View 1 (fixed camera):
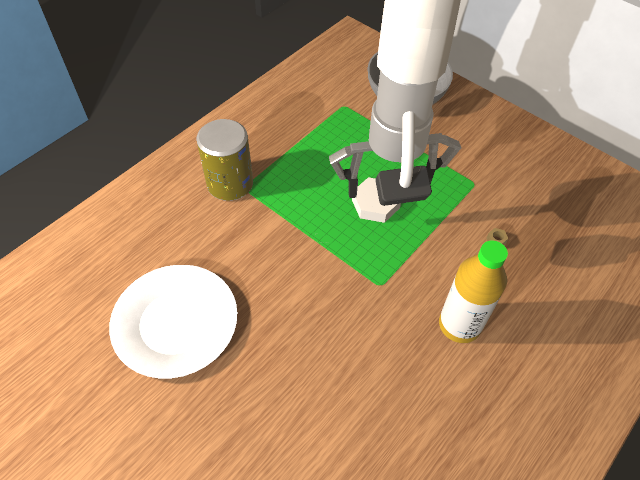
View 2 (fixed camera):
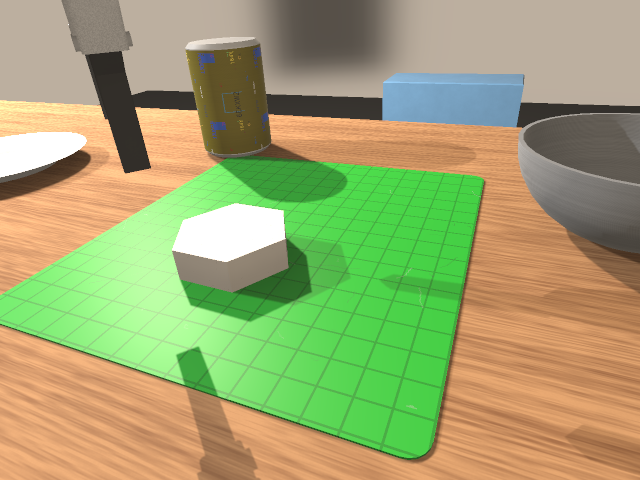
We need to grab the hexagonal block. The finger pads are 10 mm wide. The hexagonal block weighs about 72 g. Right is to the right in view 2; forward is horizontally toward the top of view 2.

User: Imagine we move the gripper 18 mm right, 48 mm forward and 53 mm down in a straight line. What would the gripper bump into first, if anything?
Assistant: Nothing
